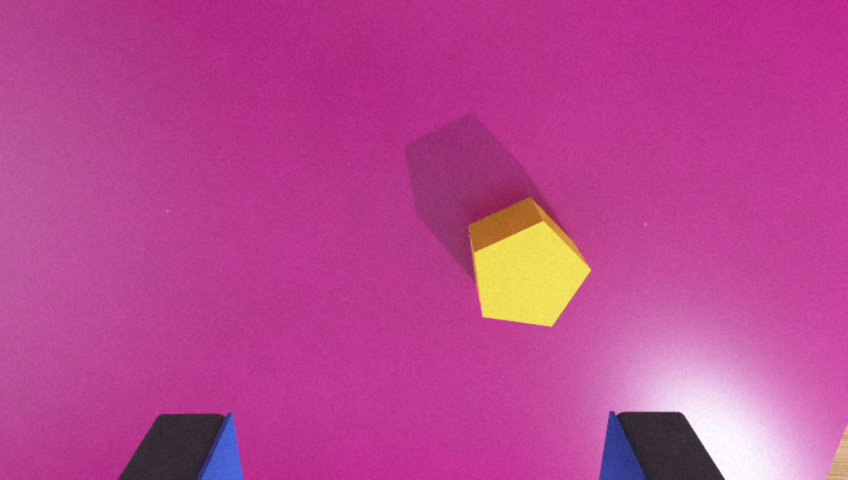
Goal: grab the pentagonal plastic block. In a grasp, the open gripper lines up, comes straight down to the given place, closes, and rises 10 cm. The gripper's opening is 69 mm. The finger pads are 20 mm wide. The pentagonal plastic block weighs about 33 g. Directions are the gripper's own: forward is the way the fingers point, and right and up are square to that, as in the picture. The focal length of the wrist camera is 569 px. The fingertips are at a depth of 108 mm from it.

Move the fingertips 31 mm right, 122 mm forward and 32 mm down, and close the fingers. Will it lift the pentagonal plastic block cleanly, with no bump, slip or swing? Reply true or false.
true

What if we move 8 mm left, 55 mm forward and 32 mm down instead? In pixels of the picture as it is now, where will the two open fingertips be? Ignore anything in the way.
(280, 404) and (509, 403)

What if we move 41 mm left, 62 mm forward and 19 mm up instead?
(149, 238) and (398, 237)

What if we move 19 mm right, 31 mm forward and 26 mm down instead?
(361, 446) and (629, 444)

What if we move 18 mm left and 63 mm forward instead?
(239, 296) and (475, 295)

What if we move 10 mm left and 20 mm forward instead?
(220, 389) and (531, 388)

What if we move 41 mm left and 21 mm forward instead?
(81, 387) and (391, 386)
